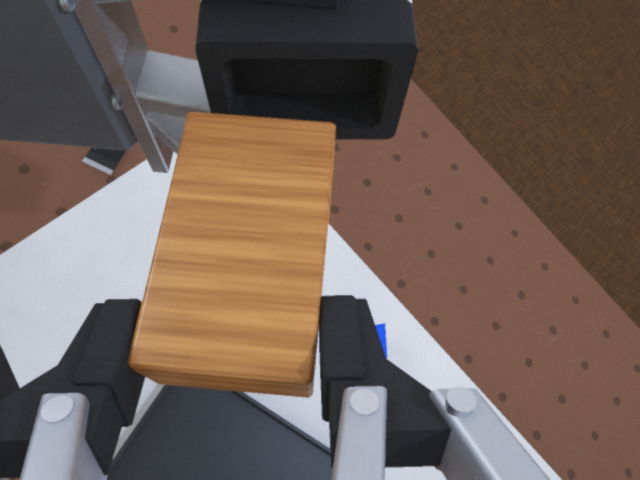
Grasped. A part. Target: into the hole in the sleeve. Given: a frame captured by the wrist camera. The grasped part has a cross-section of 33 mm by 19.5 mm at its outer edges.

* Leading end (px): (265, 141)
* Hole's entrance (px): (307, 97)
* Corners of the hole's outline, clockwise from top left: (219, 58), (395, 59), (379, 129), (233, 129)
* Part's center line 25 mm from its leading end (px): (249, 236)
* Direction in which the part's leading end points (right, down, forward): [0.09, -0.91, 0.41]
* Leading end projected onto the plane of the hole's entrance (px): (266, 100)

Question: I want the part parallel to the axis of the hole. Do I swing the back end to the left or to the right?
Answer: Right

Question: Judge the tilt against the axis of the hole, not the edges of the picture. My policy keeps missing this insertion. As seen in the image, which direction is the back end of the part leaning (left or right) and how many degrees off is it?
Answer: Left, 6 degrees

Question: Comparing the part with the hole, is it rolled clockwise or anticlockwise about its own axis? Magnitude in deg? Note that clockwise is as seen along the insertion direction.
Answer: Anticlockwise, 1 degree

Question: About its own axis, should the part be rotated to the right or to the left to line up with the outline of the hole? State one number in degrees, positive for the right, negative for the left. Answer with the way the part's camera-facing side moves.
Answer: 1

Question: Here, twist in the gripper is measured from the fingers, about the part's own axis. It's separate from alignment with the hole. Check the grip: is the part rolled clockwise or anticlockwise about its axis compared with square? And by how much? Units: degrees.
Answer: Anticlockwise, 1 degree

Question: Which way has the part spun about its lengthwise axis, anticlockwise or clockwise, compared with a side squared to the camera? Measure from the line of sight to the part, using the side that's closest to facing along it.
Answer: Anticlockwise

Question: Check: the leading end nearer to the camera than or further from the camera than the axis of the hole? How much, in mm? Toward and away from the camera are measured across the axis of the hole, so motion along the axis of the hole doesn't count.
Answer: Further, 1.4 mm

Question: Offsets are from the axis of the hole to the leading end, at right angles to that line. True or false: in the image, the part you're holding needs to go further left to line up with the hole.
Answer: False

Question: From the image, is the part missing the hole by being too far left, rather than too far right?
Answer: Yes
